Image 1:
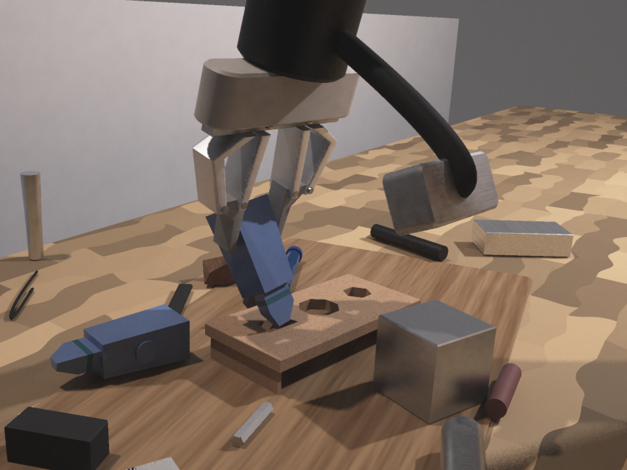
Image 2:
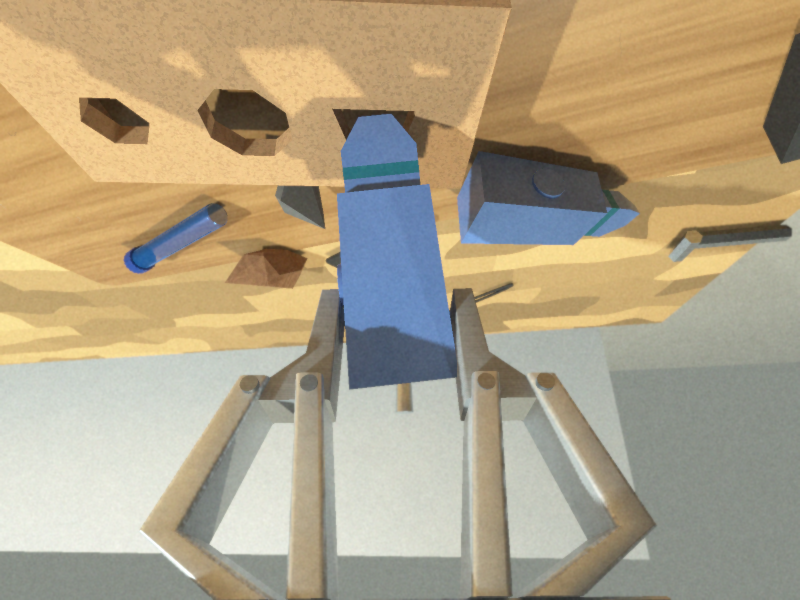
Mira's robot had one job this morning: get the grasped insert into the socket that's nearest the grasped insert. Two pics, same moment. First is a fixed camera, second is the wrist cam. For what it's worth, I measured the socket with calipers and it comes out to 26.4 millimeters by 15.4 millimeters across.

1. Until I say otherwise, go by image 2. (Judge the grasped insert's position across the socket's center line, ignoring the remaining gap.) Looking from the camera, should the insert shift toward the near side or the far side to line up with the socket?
Far side
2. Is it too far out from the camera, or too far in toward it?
Too far in toward the camera, 5.7 mm.
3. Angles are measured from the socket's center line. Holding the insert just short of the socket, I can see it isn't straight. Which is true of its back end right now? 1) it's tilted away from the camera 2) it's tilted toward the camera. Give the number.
1
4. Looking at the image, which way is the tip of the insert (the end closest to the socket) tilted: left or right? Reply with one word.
left
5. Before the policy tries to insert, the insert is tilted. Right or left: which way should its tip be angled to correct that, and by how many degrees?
Right, 7 degrees
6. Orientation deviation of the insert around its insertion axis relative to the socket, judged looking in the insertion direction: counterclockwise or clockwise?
counterclockwise
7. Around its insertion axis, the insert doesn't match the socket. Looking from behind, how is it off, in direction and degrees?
Counter-clockwise by 3°
